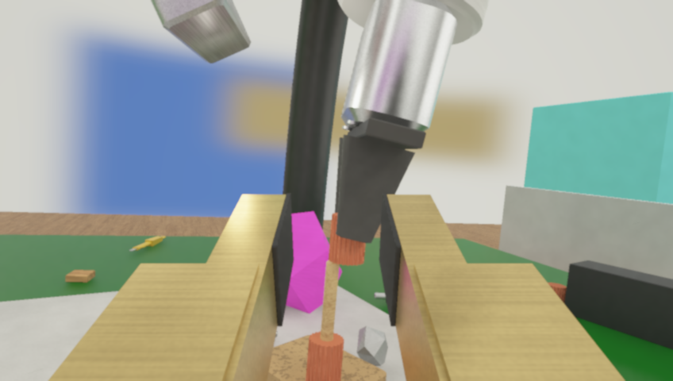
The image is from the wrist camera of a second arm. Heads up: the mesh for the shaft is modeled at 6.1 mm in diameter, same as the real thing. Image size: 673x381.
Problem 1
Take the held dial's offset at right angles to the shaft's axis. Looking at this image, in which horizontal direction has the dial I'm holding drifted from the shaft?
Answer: To the right.

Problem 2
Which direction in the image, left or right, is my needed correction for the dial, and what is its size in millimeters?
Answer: Left, 6.0 mm
